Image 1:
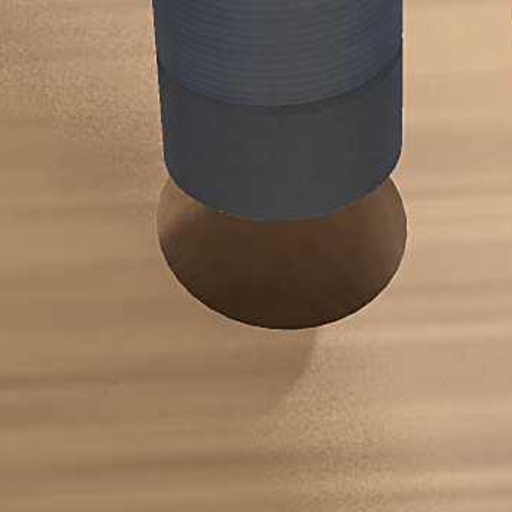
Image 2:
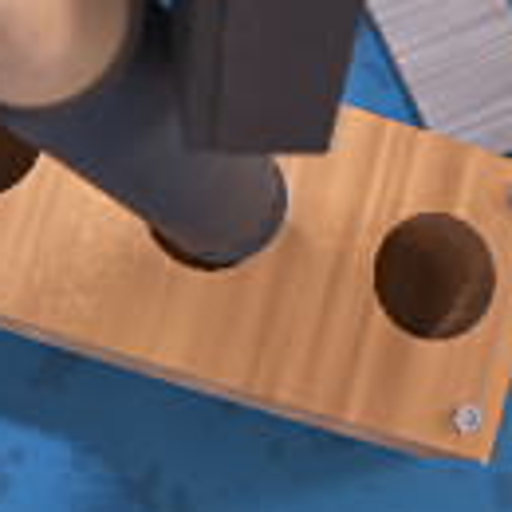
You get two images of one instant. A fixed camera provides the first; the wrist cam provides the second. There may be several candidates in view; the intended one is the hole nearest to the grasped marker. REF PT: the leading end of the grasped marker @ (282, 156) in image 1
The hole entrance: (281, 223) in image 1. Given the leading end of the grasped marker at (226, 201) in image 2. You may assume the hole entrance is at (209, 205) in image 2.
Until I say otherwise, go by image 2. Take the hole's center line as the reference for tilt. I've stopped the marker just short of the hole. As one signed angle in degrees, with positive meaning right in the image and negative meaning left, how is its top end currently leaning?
-19°

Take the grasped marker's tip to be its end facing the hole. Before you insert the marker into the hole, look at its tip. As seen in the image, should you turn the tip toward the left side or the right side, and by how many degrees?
The left side, 19 degrees

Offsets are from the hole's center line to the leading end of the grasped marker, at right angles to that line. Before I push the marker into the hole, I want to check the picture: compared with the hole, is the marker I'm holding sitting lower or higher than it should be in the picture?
lower

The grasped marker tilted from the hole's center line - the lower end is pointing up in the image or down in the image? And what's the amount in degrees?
1° down
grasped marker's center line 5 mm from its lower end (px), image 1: (280, 101)
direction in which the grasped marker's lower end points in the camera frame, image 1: [0.10, 0.70, 0.71]
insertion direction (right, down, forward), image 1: [0.01, 0.45, 0.89]
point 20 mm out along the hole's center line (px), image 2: (227, 179)
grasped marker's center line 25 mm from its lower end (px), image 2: (188, 163)
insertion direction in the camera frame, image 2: [0.01, 0.21, 0.98]
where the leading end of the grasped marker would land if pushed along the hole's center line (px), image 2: (216, 214)
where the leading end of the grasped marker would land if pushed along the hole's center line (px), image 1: (270, 238)
